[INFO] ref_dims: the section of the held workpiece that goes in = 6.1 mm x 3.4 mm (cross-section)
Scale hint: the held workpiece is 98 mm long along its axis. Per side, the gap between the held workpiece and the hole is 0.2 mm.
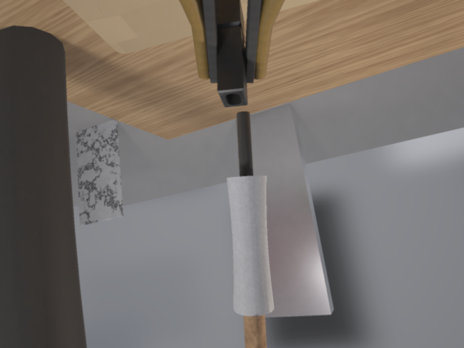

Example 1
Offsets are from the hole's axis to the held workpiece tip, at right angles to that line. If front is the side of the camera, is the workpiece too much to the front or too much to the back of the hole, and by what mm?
Too much to the back, 2.3 mm.
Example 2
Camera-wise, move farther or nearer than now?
Nearer
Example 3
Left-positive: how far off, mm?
-2.3 mm
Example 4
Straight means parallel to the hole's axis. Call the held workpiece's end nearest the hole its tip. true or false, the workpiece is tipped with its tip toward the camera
true
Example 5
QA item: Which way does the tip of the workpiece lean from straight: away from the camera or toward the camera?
The tip leans 10° toward the camera.
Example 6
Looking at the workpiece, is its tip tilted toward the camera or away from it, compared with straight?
toward
